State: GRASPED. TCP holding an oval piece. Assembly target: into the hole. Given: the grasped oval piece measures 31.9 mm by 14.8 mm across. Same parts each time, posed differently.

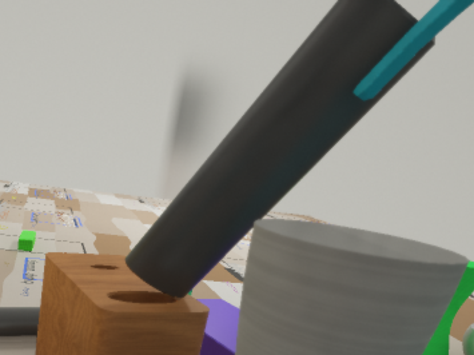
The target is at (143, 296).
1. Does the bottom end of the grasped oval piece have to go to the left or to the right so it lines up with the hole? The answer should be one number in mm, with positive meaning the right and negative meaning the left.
-2.9
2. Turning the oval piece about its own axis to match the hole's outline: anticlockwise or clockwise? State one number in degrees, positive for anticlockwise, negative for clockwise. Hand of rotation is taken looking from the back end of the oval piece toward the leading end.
+20
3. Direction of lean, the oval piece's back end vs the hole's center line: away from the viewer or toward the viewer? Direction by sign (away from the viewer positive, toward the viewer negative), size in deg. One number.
-17
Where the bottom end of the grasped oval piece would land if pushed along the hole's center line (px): (151, 293)
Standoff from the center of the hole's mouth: 6.7 mm

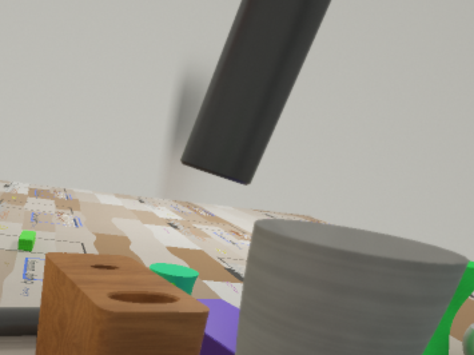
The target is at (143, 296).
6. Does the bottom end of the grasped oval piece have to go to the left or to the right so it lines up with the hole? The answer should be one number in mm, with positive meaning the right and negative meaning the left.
-18.6
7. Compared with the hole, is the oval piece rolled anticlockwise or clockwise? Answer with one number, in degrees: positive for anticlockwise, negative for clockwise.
-3
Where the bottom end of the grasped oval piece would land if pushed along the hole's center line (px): (187, 303)
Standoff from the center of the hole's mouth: 52.9 mm

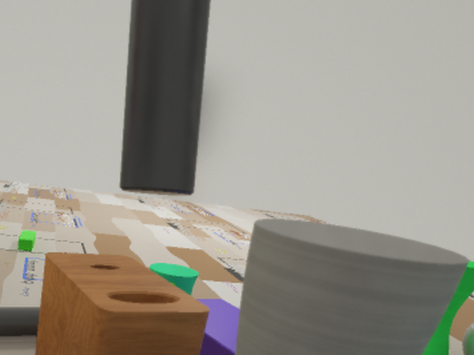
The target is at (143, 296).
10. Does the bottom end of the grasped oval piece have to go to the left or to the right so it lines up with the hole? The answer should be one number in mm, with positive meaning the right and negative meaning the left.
+1.9
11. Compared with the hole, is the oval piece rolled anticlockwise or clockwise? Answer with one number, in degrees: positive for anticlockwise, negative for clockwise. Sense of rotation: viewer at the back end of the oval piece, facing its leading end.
0
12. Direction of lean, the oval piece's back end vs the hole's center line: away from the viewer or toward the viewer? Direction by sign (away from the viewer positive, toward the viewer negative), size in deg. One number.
+10
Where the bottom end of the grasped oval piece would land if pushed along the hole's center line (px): (139, 297)
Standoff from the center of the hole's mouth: 43.4 mm

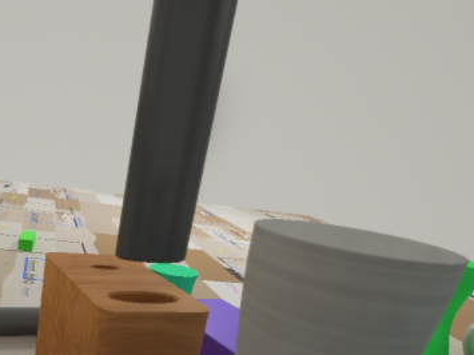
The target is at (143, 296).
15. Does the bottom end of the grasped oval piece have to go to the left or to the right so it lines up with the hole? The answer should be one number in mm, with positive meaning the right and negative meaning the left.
0.0
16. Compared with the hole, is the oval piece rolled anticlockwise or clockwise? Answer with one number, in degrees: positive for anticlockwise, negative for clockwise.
0
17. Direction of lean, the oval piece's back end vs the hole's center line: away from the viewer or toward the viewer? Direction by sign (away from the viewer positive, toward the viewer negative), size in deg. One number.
0
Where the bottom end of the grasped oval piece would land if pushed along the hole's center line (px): (143, 296)
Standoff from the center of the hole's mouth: 16.6 mm

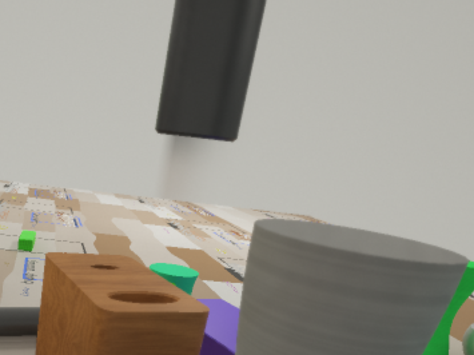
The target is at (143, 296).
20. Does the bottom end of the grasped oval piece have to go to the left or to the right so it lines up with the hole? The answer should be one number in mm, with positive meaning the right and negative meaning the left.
-8.6
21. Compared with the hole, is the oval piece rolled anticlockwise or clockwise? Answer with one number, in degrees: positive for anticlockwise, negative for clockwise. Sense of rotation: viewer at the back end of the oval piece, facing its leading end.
0
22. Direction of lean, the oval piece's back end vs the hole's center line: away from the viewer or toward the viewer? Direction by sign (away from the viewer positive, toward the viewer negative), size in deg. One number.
0
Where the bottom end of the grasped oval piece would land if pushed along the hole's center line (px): (162, 311)
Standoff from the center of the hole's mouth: 65.1 mm

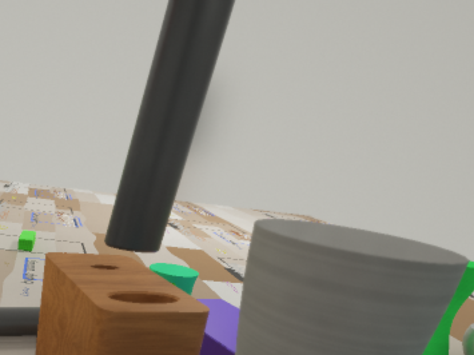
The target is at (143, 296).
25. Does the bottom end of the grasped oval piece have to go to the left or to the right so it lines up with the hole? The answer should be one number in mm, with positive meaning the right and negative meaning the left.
+8.3
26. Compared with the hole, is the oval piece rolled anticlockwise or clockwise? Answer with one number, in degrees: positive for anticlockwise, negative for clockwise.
+23
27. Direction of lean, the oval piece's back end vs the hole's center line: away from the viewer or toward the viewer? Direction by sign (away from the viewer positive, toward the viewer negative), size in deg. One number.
+3
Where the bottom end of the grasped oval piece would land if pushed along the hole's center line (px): (124, 292)
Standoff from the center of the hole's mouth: 19.4 mm

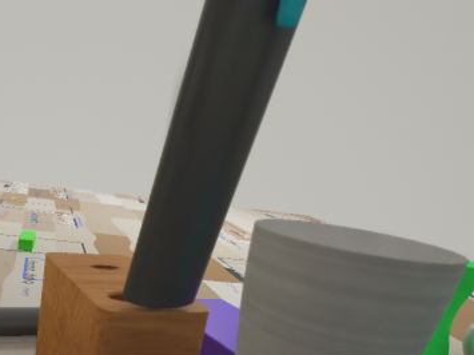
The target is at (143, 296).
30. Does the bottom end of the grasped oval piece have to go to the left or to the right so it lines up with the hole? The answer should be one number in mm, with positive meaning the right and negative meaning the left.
-6.0
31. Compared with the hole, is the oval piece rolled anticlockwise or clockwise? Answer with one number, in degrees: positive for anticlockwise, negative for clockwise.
-1
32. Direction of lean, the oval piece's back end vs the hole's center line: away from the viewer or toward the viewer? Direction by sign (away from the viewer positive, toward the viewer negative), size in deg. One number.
-12
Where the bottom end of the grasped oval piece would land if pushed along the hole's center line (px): (156, 306)
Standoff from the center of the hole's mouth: 2.9 mm

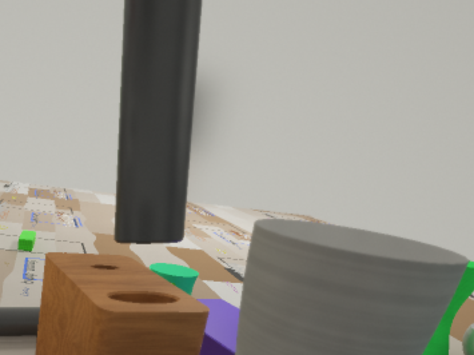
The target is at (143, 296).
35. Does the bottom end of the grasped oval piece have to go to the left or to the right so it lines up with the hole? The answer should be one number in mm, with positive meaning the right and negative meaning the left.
+1.6
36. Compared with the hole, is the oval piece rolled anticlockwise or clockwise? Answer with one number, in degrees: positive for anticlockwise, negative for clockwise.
+3
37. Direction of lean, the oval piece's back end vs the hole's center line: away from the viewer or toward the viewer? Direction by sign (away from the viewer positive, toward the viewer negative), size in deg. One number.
+5
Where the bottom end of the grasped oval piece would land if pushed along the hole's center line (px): (140, 294)
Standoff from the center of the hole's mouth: 23.1 mm
